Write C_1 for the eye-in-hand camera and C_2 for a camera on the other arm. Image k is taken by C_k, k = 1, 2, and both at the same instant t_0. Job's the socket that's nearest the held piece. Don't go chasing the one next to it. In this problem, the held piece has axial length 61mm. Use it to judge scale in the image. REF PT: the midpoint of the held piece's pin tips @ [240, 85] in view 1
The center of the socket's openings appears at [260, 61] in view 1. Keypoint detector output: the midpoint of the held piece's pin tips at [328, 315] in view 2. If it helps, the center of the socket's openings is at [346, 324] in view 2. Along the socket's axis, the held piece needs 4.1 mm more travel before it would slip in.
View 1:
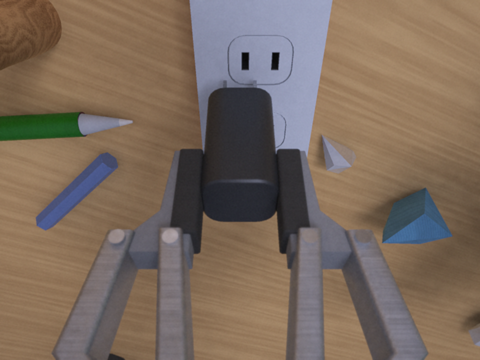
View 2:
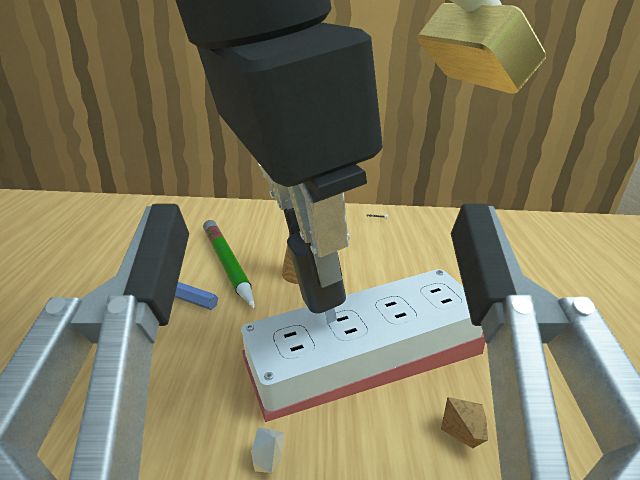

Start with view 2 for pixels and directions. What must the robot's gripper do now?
Swing the held piece's rear end 9 deg right and 4 deg to the far side, pivoting on its tip. Shift the held piece 11.8 mm right and 4.2 mm to the near side. Then slide it straight in.
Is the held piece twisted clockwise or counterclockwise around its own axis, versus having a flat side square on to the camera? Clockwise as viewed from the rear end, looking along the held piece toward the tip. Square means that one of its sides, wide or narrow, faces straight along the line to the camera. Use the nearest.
Counterclockwise
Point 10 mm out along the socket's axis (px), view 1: [261, 72]
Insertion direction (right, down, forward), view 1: [0.00, -0.68, 0.73]
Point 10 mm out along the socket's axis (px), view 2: [346, 312]
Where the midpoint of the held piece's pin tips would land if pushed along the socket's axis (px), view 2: [328, 320]
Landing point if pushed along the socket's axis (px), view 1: [240, 81]
